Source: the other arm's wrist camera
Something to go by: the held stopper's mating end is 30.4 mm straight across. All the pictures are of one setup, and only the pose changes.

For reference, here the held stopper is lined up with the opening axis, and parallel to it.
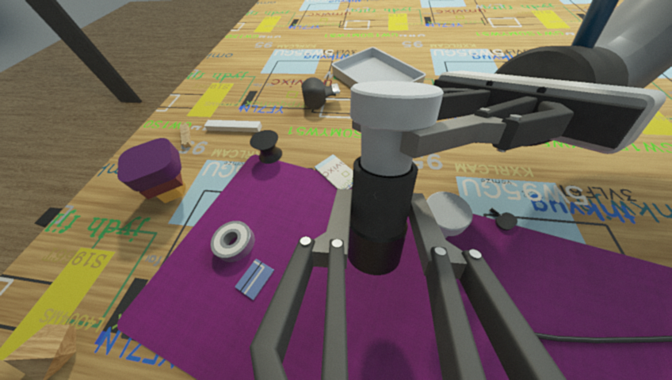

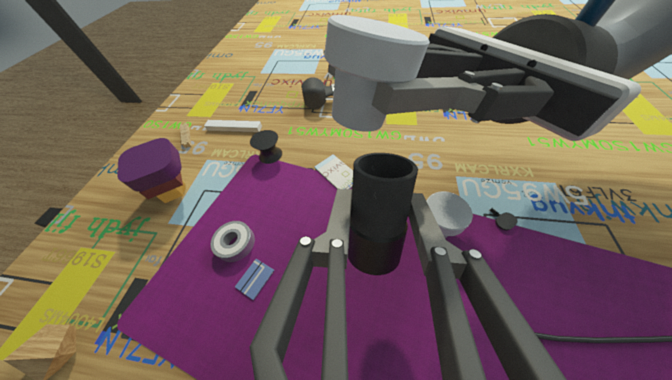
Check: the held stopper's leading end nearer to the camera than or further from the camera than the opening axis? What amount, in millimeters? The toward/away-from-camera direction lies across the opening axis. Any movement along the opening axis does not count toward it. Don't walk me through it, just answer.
Further, 2.4 mm
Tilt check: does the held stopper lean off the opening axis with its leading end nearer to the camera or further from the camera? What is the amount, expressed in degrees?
Further, 9.2 degrees
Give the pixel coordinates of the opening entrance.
(385, 164)

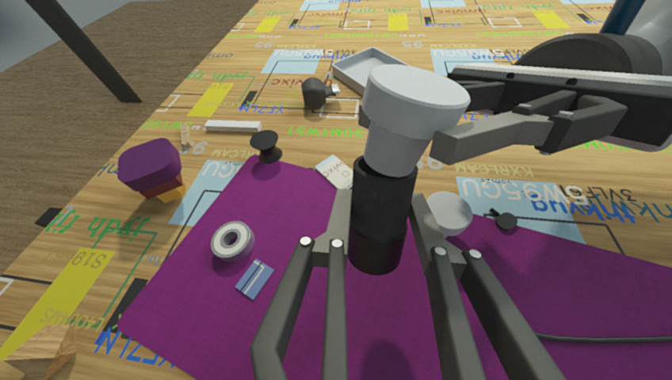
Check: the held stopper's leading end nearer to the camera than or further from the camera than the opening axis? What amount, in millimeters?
Nearer, 5.3 mm
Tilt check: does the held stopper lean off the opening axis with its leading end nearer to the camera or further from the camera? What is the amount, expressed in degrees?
Further, 10.1 degrees
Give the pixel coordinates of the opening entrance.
(385, 164)

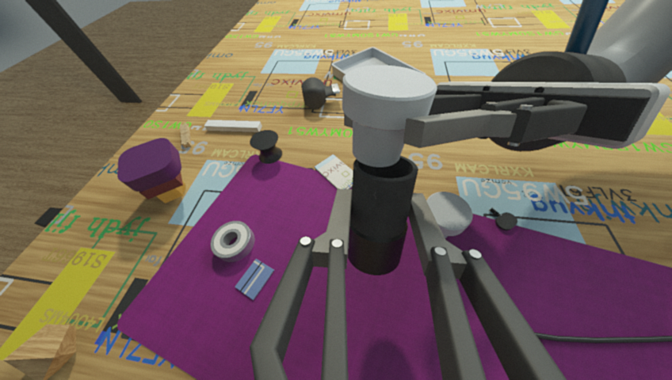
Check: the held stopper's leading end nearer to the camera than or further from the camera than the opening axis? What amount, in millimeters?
Further, 5.1 mm
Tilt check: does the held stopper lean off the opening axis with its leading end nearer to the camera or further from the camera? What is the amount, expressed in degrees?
Further, 11.3 degrees
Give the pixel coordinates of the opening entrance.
(385, 164)

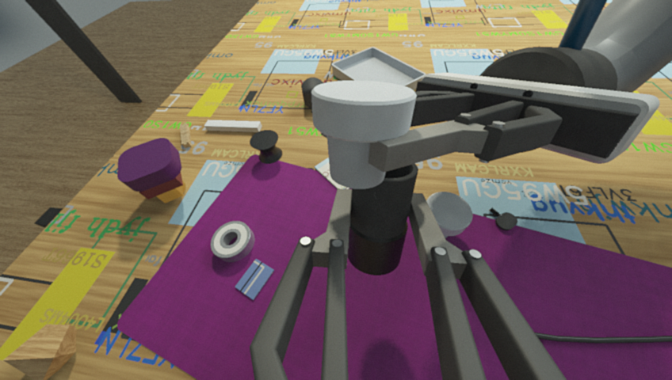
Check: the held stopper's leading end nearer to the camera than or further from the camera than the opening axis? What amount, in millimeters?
Nearer, 17.5 mm
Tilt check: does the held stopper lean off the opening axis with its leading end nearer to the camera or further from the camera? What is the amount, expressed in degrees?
Further, 1.8 degrees
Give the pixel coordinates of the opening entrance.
(385, 164)

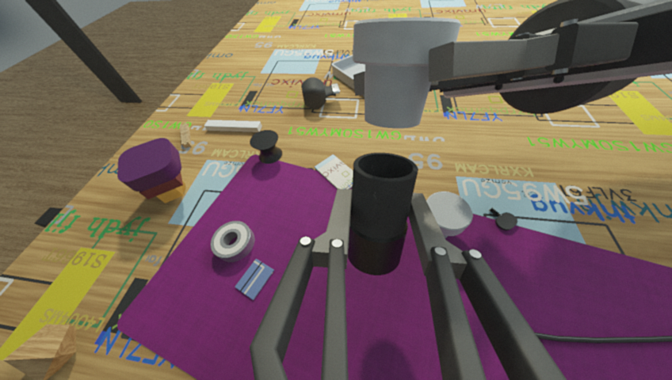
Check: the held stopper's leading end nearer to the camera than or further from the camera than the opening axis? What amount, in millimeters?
Nearer, 0.2 mm
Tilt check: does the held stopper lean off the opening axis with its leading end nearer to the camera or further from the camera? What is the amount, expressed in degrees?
0.0 degrees
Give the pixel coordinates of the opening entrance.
(385, 164)

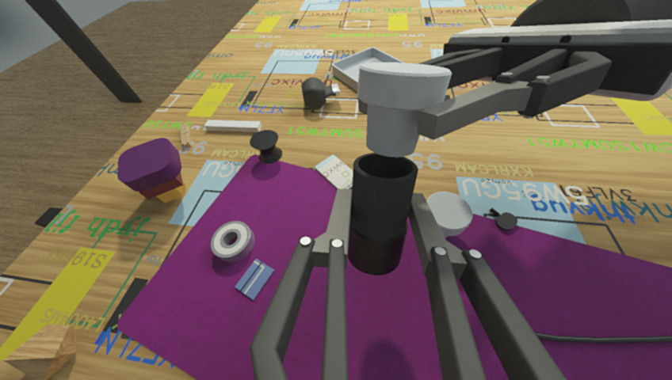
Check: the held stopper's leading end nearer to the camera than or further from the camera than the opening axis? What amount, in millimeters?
Further, 7.2 mm
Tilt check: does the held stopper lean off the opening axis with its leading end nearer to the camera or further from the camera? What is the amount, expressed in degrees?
Further, 1.3 degrees
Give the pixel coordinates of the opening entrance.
(385, 164)

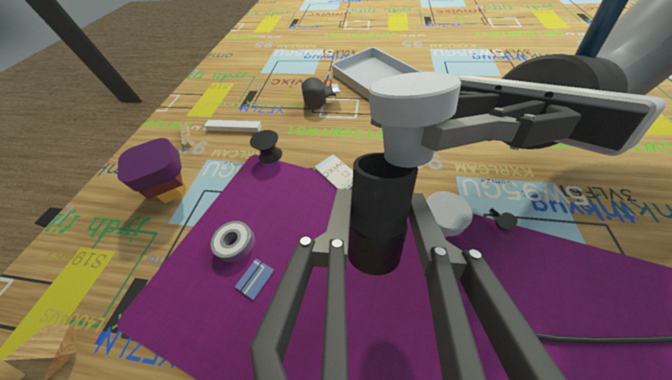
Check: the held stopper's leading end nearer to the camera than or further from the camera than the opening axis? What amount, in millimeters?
Further, 12.4 mm
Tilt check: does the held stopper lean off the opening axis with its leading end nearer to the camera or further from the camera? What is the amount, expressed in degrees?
Further, 6.8 degrees
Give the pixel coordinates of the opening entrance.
(385, 164)
